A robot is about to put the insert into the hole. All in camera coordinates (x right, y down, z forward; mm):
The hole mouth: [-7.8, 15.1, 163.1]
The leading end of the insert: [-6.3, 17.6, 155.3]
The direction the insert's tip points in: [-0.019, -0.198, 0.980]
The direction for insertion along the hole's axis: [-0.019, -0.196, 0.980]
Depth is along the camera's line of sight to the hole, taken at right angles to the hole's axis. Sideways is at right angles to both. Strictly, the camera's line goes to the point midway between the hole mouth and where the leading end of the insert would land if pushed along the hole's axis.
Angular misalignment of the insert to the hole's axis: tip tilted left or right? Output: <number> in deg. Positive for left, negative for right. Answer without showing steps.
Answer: 0

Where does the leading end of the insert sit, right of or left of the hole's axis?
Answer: right

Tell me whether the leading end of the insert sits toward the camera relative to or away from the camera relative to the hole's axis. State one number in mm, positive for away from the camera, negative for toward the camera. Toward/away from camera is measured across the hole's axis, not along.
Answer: 1
